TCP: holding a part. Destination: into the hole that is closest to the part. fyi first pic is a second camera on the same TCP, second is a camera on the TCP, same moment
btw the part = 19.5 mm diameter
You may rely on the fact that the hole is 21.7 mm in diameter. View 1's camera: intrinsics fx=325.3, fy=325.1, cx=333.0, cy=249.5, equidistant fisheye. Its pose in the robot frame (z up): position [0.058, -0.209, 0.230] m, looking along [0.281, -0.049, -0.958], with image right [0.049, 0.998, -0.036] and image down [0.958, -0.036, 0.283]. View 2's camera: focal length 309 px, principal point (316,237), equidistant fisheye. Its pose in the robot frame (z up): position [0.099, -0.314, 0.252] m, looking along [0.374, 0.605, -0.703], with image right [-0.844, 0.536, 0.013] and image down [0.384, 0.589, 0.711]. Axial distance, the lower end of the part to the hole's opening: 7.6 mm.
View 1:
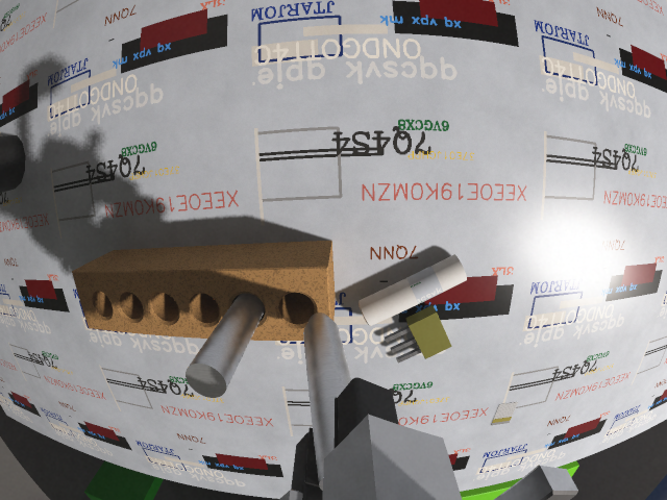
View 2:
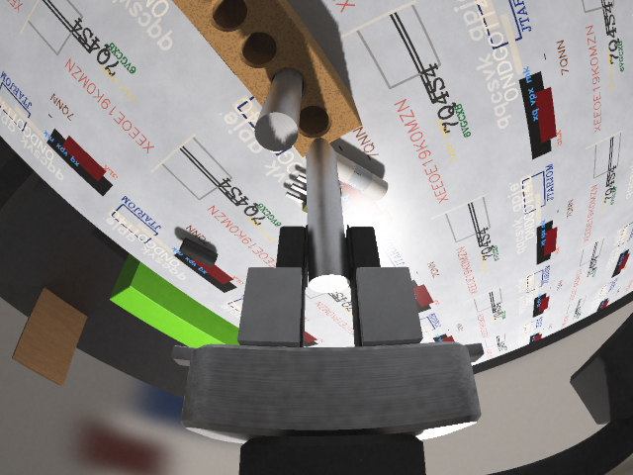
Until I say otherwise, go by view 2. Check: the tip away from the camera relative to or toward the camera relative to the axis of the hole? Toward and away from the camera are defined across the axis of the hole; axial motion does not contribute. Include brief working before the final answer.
View 2: tip at (320,144), hole at (313,121)
View 1: tip at (319,321), hole at (296,310)
Let g be the gap along the axis, d the offset away from view 2's camera, and s the offset to the right in view 2
s ≈ 4.2 mm
In view 2 it looks 16.0 mm out along the axis: 0.4 g + 0.91 d - 0.02 s = 16.0
In view 1 it looks 14.7 mm across the axis (right is positive): 0.98 d + 0.18 s = 14.7
Solving: g = 7.8 mm, d = 14.2 mm
Final answer: away
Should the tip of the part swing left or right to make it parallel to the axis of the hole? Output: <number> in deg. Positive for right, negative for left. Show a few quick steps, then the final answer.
Tip at (320,144)
50 mm back along its center line: (323,199)
If it were straight, that would be at (322,187)
The difference has a component of 1.7 px right
At about 1.8 px/mm, that's 1.7 / 1.8 = 0.9 mm
Its rear end leans asin(0.9 / 50) = 1° that way, so its tip points left
Final answer: 1
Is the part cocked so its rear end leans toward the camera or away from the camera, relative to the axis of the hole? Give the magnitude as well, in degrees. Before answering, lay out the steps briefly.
If it were straight, the part would be seen about 28° from end-on
It's seen about 38° from end-on
Its rear end leans 38 - 28 = 10° away from the camera, so its tip points toward the camera
Final answer: away, 10 deg
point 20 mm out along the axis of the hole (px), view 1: (290,326)
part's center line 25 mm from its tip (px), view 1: (323,347)
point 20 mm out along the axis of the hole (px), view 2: (313,134)
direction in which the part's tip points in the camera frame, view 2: [-0.04, -0.82, 0.57]
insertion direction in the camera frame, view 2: [-0.01, -0.71, 0.70]
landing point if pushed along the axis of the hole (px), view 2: (319,139)
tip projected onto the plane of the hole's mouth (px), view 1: (320,315)
